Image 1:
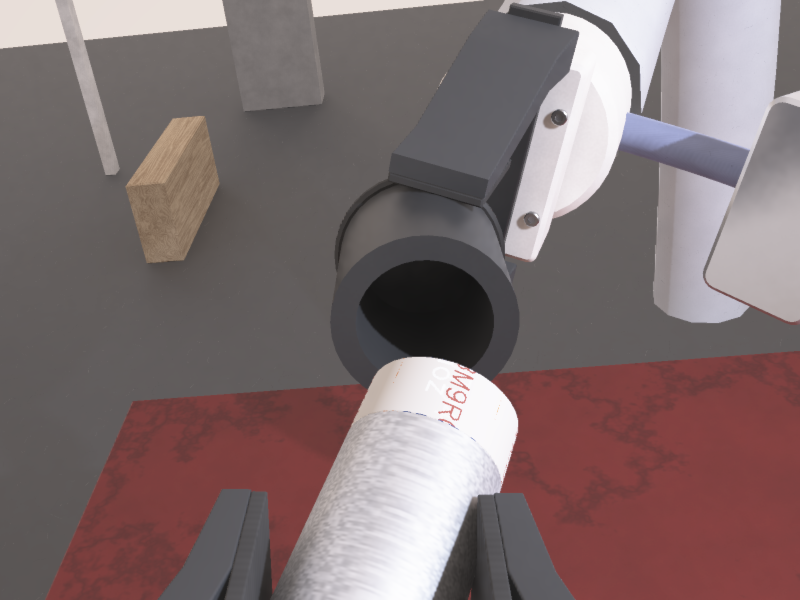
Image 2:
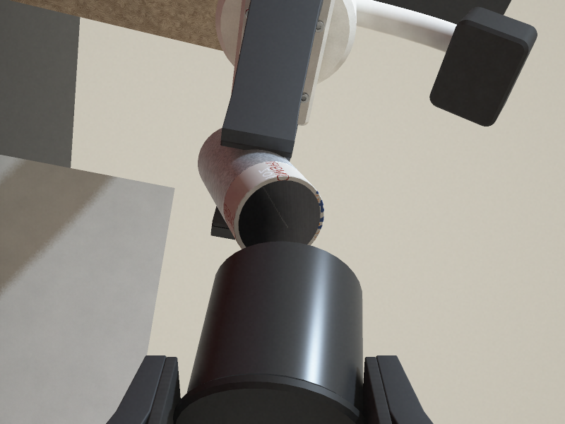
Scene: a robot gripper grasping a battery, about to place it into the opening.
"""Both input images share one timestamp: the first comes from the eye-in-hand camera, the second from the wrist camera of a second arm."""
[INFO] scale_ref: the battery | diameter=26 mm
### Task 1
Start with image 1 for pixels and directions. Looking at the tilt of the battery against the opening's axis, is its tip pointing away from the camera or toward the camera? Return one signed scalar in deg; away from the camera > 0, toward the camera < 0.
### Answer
-20

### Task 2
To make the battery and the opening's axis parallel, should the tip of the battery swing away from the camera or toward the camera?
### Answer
Away

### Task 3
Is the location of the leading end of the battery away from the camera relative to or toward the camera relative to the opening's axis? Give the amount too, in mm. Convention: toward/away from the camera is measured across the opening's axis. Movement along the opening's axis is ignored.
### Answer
Away, 4.7 mm

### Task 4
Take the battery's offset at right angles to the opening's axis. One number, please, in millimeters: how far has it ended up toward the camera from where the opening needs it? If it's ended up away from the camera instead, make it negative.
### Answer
-4.7 mm

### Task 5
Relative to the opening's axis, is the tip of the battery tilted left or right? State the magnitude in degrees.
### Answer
Right, 21 degrees

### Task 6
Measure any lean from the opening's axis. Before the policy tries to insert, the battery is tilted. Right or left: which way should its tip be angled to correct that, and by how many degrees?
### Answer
Left, 21 degrees

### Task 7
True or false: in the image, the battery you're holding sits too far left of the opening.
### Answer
False

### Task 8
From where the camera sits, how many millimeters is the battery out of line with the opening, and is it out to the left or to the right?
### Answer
2.0 mm, to the right
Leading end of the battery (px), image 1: [443, 408]
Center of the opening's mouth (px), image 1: [424, 324]
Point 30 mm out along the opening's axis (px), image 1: [430, 405]
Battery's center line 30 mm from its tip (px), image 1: [384, 563]
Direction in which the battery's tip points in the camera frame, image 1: [0.32, -0.67, 0.67]
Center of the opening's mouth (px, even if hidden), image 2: [287, 295]
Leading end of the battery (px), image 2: [280, 220]
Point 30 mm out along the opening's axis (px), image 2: [296, 215]
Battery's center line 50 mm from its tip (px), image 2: [235, 161]
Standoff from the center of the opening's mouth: 23.7 mm
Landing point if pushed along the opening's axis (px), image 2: [270, 285]
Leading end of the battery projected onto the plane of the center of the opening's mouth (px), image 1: [437, 345]
